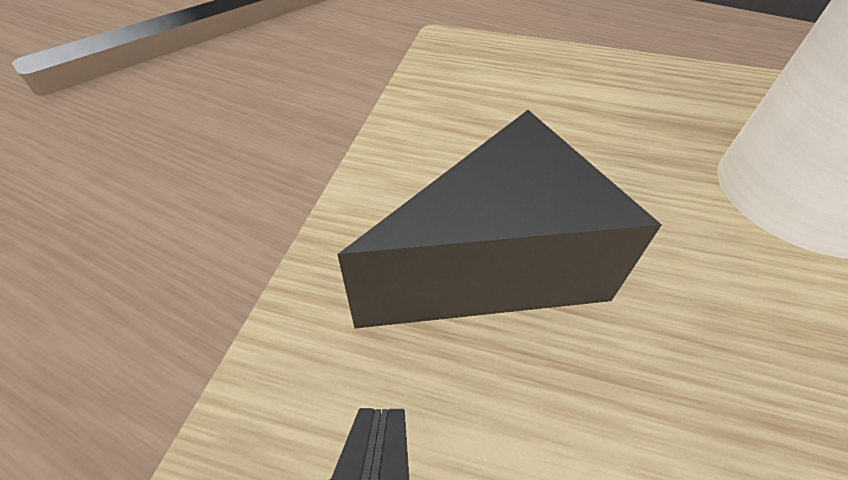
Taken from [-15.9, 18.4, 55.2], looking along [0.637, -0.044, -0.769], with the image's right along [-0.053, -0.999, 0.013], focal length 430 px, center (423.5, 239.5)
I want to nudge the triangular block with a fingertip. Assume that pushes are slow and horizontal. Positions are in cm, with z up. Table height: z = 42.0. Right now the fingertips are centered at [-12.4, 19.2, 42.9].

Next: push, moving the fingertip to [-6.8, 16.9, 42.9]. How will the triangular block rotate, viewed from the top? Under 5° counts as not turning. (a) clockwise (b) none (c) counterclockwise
a

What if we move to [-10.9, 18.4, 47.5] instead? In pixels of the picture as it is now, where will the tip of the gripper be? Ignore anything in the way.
[408, 291]

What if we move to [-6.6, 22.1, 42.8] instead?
[301, 264]
